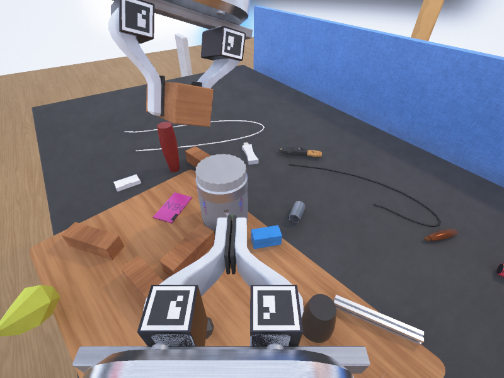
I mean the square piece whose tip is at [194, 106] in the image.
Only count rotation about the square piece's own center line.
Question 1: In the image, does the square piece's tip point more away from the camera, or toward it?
toward
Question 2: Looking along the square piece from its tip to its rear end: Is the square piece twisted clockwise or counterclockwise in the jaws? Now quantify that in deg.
1° clockwise
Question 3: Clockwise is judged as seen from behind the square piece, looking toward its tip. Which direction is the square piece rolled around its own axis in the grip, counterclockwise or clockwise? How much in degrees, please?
1° counterclockwise
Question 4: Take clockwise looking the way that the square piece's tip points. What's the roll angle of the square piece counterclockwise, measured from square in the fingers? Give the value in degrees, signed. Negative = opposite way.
+1
